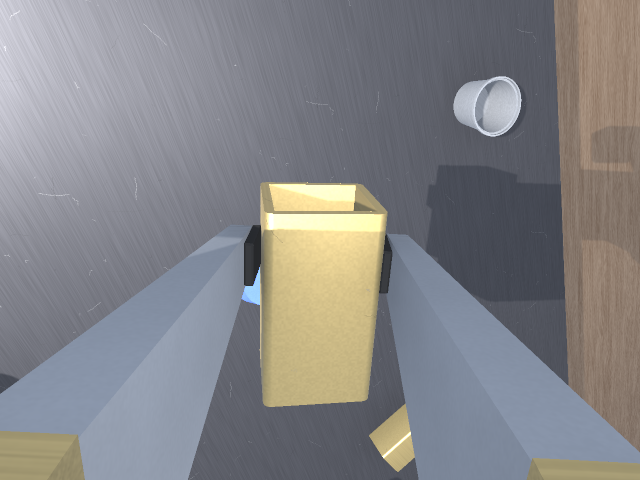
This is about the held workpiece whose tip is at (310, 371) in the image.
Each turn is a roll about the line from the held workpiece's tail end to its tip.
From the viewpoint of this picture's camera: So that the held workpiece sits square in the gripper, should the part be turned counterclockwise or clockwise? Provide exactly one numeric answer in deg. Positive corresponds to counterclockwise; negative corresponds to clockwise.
-10
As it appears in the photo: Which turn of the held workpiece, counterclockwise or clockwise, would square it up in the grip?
clockwise
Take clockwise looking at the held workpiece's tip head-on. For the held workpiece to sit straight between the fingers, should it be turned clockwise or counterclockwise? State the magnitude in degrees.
counterclockwise, 10°
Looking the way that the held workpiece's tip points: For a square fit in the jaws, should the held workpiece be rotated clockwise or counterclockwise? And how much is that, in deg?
clockwise, 10°
